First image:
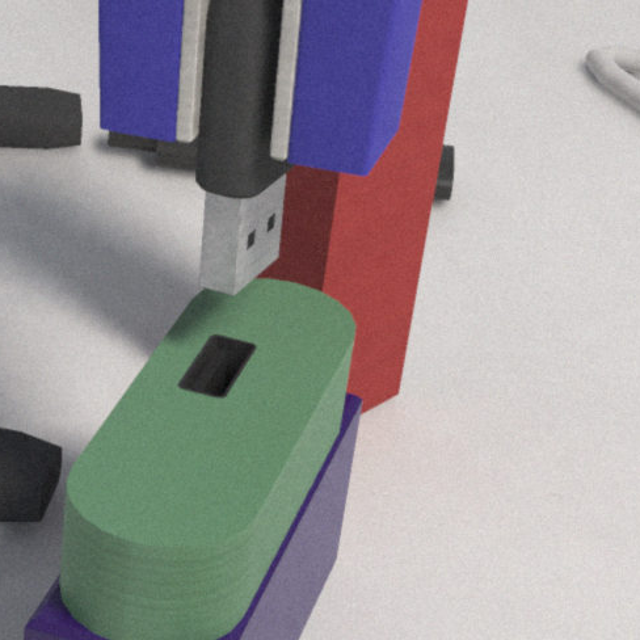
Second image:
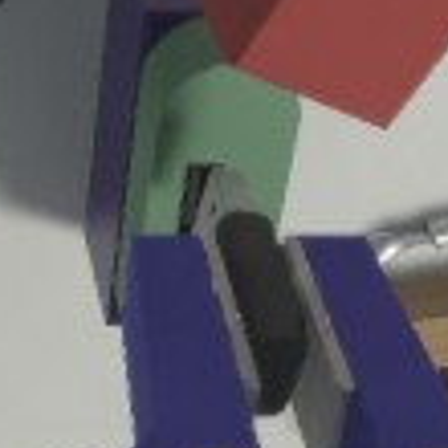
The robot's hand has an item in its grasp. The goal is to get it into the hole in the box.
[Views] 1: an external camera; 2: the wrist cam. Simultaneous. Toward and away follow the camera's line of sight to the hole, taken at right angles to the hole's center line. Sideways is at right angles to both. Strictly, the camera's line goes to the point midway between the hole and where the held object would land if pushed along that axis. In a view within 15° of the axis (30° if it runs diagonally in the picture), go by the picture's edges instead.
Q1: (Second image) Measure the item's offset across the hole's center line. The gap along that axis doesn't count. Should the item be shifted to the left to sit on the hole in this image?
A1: Yes

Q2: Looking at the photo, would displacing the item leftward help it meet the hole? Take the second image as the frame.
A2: Yes

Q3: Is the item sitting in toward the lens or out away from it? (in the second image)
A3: in

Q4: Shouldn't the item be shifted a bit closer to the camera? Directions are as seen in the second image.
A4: No

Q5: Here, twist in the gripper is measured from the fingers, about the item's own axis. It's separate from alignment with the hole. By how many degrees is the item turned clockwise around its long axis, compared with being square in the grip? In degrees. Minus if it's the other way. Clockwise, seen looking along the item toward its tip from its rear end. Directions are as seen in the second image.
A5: 8

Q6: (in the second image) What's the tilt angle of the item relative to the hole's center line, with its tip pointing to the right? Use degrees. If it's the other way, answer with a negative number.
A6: 1

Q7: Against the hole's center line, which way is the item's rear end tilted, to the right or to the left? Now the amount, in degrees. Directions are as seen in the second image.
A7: Left, 1°

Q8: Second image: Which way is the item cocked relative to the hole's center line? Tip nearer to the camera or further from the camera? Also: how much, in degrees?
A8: Further, 3°

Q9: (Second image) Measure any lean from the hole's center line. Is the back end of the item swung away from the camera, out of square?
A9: No

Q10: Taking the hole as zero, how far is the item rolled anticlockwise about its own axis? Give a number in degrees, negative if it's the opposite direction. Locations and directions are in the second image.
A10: -8

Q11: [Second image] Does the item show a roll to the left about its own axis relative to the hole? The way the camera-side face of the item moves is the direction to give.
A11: No
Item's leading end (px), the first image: (239, 272)
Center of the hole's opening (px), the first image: (217, 365)
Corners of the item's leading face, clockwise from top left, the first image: (197, 287), (243, 249), (279, 258), (234, 297)
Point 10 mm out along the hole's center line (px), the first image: (226, 288)
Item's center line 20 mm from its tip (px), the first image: (252, 105)
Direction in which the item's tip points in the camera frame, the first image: [-0.05, 0.85, 0.52]
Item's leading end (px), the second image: (216, 204)
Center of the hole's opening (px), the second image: (199, 199)
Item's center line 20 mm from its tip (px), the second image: (244, 292)
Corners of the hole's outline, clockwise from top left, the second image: (188, 165), (222, 164), (210, 233), (177, 234)
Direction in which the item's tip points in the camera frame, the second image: [0.00, -0.58, 0.81]
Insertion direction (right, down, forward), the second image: [-0.04, -0.61, 0.79]
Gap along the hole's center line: 9 mm
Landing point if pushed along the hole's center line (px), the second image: (202, 166)
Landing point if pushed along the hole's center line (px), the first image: (230, 341)

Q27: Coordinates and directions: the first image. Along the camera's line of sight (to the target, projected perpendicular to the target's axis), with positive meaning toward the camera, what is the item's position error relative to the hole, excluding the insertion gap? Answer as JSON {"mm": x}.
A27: {"mm": -6}

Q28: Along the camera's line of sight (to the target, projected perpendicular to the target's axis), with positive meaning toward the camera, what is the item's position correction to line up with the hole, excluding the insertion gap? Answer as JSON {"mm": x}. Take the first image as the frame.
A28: {"mm": 6}
